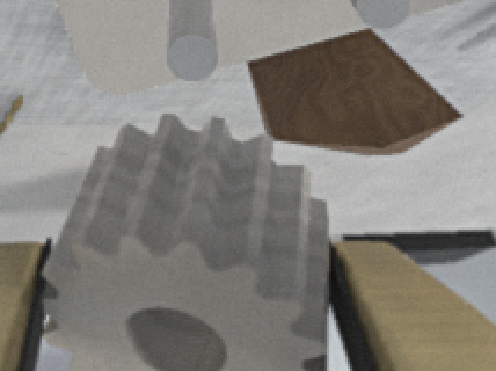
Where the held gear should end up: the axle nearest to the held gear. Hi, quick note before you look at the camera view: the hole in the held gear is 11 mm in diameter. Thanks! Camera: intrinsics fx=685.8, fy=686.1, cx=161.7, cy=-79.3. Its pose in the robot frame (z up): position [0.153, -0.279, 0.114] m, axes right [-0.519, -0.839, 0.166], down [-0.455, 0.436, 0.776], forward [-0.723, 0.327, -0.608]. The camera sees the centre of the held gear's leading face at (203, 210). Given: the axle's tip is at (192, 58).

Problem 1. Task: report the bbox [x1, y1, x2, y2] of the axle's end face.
[166, 34, 217, 81]
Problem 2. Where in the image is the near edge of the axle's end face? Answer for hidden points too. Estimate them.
(191, 34)
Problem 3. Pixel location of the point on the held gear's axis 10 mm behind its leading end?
(188, 282)
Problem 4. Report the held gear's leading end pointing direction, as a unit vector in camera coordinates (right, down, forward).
[0.23, -0.43, 0.87]
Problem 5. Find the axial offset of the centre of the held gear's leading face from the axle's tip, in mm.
41.3
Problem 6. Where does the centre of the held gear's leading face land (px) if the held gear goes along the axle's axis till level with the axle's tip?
(197, 58)
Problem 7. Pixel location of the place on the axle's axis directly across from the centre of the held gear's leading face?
(196, 210)
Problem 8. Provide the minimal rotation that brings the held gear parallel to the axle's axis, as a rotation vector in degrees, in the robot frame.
[13, 3, -9]
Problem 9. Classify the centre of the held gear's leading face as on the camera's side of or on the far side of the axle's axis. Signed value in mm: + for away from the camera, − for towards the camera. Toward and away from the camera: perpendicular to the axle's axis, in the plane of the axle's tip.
+0.1
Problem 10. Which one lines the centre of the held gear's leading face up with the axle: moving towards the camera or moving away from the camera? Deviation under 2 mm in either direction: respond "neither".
neither
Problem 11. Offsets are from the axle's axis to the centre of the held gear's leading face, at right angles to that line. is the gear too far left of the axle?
no
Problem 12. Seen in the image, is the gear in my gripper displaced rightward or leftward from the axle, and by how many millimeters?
Rightward, 0.9 mm
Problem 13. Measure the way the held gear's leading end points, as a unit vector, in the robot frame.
[-0.55, -0.09, -0.83]
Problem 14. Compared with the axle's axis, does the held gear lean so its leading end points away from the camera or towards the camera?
towards
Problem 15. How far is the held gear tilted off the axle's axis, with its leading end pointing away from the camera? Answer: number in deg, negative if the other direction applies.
-10
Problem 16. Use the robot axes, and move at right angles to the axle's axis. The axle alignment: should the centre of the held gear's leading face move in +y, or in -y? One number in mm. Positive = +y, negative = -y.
+0.8
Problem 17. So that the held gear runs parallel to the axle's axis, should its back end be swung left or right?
right
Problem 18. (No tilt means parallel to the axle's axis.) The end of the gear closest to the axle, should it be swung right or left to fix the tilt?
It should be swung left.
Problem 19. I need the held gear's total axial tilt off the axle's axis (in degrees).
16
